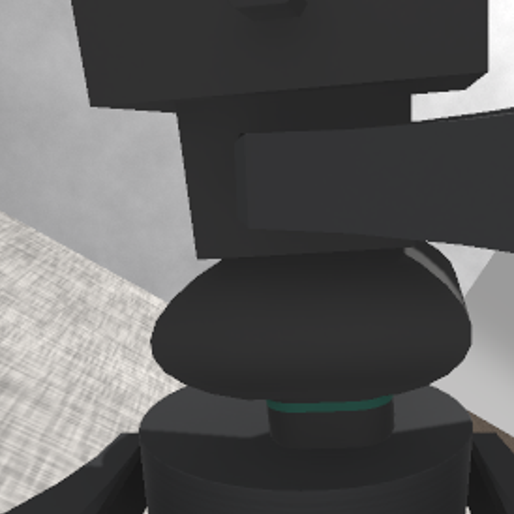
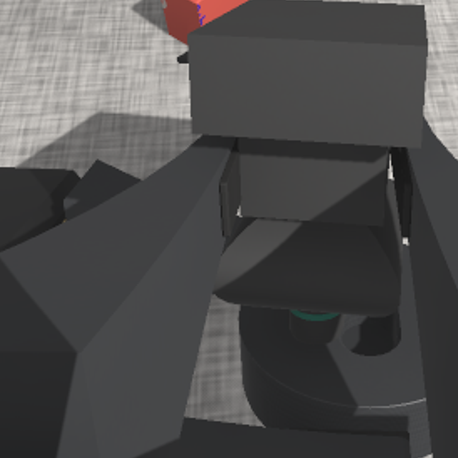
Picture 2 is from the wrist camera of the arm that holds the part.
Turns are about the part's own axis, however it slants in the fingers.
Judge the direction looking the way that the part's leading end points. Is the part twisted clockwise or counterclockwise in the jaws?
clockwise
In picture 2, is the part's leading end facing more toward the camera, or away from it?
away
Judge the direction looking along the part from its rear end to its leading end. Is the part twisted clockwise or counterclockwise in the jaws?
clockwise
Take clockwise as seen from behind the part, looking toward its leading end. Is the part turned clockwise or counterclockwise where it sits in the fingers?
clockwise
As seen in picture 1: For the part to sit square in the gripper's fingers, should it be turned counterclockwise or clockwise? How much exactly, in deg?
counterclockwise, 5.8°
